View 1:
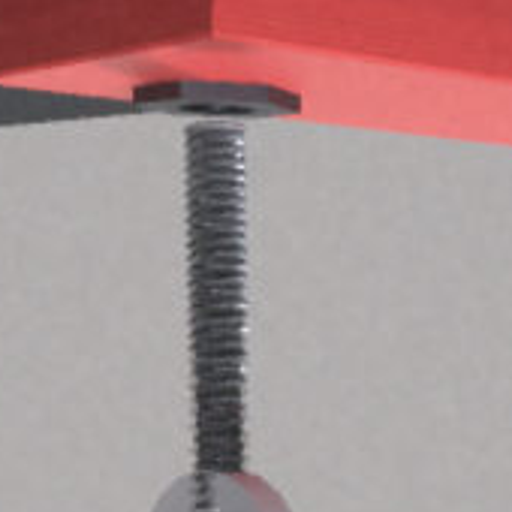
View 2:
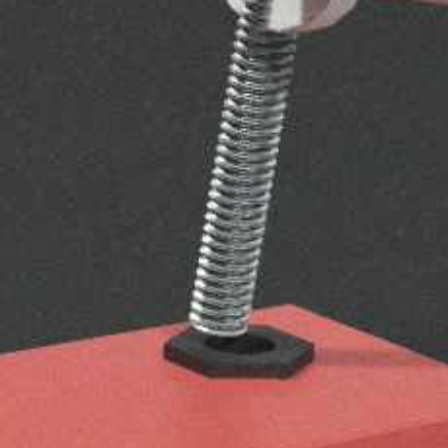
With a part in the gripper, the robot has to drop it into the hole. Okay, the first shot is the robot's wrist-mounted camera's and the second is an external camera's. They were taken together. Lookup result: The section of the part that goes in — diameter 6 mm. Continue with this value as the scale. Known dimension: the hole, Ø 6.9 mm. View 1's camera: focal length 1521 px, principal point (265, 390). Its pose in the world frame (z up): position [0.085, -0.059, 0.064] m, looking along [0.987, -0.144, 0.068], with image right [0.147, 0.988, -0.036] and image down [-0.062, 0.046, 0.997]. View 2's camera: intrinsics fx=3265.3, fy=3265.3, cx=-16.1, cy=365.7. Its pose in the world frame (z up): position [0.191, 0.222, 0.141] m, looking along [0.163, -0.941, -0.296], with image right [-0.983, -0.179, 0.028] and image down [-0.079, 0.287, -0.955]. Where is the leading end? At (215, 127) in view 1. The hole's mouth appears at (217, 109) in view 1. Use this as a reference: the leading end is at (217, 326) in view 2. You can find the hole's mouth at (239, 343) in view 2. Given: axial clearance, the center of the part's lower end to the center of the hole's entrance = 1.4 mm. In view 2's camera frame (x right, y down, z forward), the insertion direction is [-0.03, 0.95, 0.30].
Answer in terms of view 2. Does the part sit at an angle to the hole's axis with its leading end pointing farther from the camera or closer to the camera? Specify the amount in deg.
4.5° farther
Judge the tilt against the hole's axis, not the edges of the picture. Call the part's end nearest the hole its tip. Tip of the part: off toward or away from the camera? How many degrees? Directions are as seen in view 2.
Away, 4.5°
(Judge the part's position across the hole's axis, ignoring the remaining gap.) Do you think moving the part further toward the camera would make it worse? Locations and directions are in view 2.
No
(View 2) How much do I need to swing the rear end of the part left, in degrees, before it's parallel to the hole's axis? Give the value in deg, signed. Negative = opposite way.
6.2
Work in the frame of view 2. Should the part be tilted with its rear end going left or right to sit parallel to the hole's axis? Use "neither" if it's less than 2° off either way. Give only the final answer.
Left
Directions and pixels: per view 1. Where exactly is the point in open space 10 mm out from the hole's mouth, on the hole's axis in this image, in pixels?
(213, 222)
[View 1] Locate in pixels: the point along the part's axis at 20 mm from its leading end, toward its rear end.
(218, 349)
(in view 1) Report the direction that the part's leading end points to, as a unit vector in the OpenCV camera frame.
[-0.01, -1.00, 0.05]
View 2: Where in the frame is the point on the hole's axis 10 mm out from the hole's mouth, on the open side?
(245, 244)
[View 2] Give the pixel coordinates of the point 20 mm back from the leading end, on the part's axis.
(250, 133)
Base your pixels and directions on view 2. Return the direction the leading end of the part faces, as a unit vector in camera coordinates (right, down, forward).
[-0.13, 0.92, 0.38]
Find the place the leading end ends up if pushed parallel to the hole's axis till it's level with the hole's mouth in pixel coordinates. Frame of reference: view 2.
(217, 340)
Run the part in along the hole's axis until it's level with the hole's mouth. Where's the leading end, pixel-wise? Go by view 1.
(216, 112)
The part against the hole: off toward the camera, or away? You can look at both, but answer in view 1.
away
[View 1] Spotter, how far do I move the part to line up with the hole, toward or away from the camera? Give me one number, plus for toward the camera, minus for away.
+2.3 mm
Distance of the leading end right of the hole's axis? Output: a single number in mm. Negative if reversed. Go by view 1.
0.0
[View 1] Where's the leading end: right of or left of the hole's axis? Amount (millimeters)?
0.0 mm
